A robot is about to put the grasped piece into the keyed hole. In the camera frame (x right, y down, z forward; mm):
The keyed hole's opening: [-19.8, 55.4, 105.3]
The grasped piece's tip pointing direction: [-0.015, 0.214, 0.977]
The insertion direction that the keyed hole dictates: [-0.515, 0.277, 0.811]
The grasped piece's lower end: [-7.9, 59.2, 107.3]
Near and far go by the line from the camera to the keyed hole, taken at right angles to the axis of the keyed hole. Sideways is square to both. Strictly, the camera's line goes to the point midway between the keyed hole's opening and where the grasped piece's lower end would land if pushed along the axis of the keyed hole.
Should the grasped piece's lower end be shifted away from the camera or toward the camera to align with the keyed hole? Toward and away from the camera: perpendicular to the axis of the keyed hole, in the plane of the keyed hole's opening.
toward
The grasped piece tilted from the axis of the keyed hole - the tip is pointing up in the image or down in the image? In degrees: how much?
up, 17°
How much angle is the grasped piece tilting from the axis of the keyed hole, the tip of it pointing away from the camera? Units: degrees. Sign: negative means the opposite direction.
26
